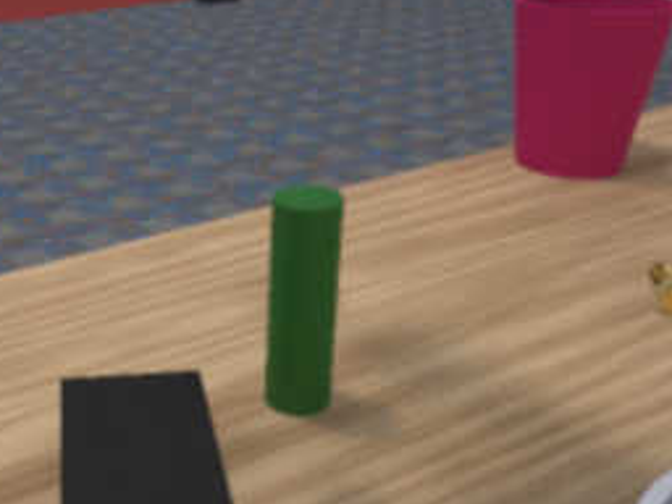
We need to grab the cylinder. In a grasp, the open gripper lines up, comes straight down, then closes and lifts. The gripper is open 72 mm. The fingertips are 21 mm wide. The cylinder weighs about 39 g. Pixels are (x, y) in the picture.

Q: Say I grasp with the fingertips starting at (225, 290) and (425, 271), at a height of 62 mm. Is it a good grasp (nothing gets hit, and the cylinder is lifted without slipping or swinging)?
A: No.
